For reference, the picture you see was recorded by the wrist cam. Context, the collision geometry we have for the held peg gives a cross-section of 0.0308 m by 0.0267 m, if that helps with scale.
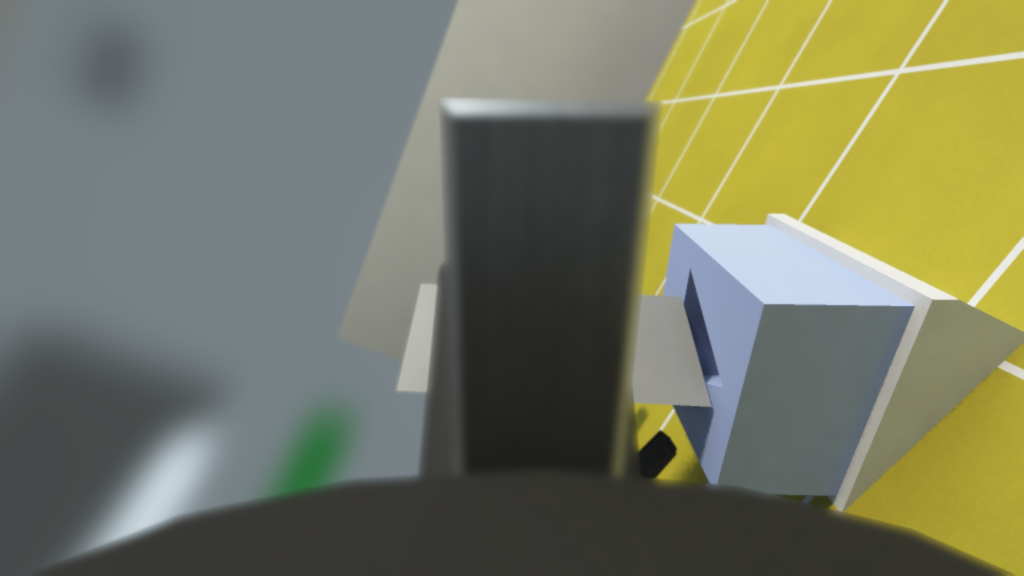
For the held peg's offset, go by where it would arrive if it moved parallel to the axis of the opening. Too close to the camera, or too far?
Too far.

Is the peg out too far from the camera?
Yes

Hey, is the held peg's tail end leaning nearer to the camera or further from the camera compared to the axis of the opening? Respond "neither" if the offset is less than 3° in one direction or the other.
neither

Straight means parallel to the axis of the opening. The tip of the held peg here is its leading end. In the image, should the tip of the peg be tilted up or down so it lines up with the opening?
up

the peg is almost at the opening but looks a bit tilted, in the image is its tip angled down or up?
its tip is angled down.

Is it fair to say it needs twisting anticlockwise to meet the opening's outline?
No

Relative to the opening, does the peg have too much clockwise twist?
No.
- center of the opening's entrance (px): (692, 342)
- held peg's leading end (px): (683, 366)
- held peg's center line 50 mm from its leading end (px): (483, 356)
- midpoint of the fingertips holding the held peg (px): (518, 348)
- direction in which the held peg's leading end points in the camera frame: [1.00, 0.05, 0.00]
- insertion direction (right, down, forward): [1.00, 0.02, -0.01]
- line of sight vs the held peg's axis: 69°

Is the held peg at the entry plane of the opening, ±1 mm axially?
yes
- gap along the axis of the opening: 1 mm
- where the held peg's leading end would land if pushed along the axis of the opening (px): (686, 366)
